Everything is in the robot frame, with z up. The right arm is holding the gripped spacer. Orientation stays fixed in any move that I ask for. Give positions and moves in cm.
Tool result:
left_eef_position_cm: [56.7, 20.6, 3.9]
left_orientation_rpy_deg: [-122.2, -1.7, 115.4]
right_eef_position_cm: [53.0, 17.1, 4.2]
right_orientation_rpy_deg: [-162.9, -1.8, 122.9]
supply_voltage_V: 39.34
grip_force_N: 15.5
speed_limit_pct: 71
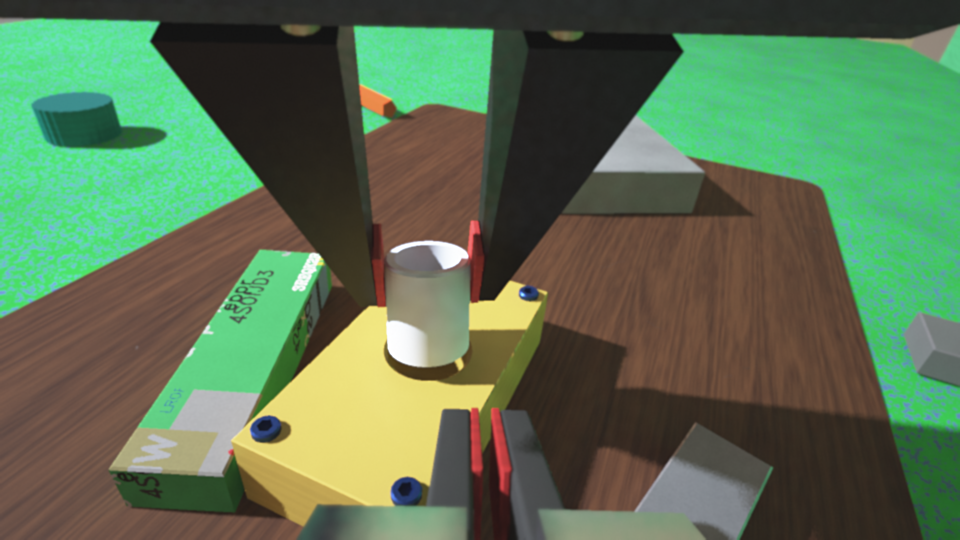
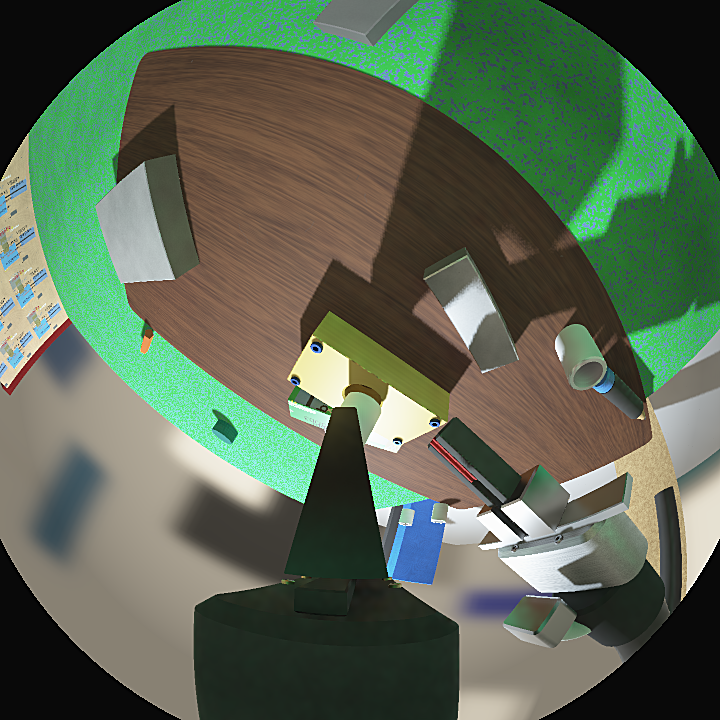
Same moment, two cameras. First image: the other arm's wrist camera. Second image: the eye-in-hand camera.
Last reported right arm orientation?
[-162.9, -1.8, 122.9]
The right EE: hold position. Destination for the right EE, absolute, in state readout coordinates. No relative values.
[53.0, 17.1, 4.2]
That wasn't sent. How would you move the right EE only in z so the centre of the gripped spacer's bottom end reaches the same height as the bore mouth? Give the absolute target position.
[53.0, 17.1, 3.8]
